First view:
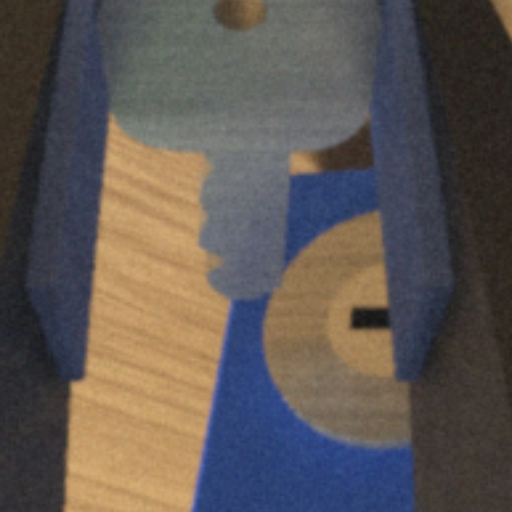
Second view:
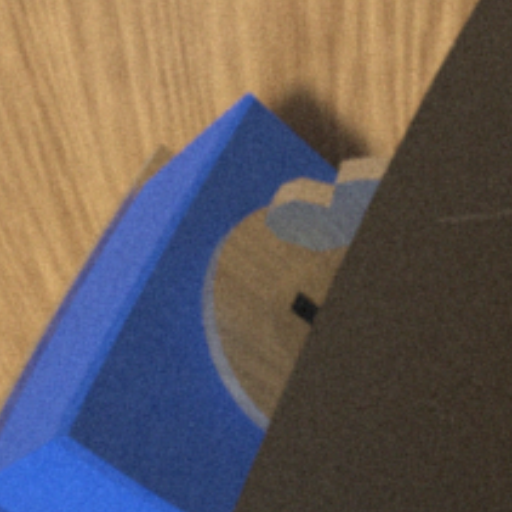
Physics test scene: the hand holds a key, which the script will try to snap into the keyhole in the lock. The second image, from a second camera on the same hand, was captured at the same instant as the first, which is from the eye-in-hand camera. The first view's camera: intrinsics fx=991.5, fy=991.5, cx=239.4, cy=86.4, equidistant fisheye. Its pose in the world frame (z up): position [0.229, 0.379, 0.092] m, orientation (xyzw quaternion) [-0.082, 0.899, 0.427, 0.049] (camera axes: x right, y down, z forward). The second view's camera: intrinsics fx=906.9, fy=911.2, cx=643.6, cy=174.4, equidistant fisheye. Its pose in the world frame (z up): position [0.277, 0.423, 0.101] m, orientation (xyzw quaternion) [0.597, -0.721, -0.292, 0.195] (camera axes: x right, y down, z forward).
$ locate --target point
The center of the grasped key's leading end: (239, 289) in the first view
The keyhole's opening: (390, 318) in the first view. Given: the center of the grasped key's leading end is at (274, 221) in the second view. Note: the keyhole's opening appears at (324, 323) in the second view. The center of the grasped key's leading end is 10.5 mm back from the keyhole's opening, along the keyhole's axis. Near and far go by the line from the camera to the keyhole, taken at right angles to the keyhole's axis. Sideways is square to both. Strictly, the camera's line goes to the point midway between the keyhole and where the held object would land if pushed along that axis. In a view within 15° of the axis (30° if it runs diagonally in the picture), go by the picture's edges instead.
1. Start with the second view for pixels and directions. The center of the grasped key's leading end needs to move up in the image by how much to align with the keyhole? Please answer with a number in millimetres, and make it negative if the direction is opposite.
-12.3

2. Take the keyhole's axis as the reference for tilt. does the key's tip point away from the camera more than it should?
no

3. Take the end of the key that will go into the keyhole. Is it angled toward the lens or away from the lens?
Toward the lens

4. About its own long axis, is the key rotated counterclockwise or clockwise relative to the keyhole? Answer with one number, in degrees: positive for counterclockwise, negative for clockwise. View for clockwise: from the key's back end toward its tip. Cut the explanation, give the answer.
9

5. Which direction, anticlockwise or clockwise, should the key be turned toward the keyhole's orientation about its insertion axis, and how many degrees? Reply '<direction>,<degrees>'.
clockwise,9

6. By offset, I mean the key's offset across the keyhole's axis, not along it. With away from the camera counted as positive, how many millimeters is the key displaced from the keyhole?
-8.4 mm

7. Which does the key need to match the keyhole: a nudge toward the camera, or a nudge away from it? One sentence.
It needs a nudge away from the camera.

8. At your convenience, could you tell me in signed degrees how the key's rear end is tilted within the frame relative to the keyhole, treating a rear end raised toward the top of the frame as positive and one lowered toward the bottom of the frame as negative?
-15°
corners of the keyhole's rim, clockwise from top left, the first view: (351, 306), (431, 304), (430, 329), (348, 330)
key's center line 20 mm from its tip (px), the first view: (239, 185)
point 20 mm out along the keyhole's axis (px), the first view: (353, 225)
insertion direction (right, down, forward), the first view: [0.30, 0.65, 0.70]
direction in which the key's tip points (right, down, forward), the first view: [0.00, 0.65, 0.76]
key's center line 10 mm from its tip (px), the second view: (353, 202)
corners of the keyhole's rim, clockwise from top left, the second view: (298, 289), (357, 336), (350, 357), (289, 310)
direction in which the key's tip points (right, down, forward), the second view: [-0.95, 0.21, 0.24]
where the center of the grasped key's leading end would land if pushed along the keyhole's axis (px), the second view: (222, 257)
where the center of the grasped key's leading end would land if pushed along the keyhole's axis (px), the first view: (266, 332)

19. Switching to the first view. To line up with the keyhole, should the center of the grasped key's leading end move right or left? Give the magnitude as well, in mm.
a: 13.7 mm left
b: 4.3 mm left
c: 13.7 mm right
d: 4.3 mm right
c

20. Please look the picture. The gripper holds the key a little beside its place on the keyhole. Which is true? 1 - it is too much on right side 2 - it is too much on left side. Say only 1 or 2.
2
